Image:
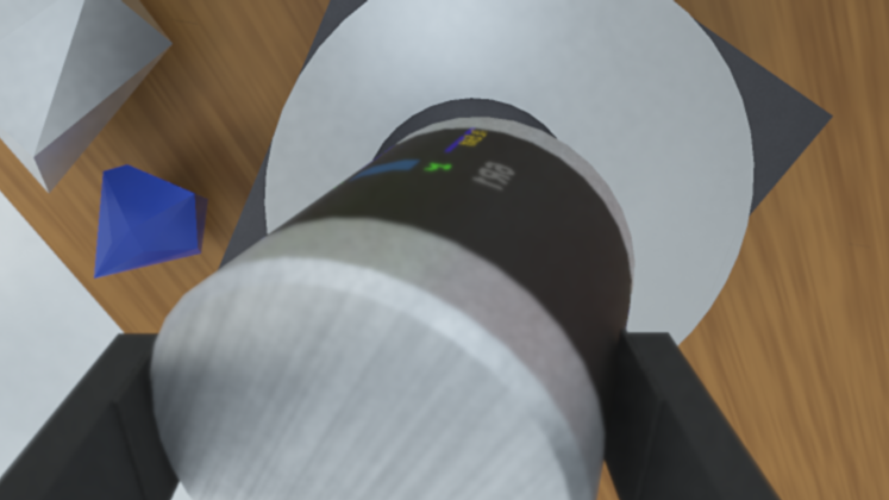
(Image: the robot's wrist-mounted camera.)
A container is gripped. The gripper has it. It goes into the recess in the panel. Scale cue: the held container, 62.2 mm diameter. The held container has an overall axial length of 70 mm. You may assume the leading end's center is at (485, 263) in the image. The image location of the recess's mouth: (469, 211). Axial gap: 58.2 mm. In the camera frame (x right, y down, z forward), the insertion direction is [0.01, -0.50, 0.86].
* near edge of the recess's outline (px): (451, 100)
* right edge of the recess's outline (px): (577, 192)
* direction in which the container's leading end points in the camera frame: [0.33, -0.51, 0.79]
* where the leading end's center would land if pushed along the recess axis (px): (471, 185)

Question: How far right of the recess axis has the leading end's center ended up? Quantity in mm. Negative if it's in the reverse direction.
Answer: 1.8

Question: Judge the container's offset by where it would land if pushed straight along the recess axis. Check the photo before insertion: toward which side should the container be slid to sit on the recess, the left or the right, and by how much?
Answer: The left, 1.8 mm

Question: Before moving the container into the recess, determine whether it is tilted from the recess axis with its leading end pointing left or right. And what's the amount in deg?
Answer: right, 19°

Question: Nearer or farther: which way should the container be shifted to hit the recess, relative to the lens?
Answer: Farther
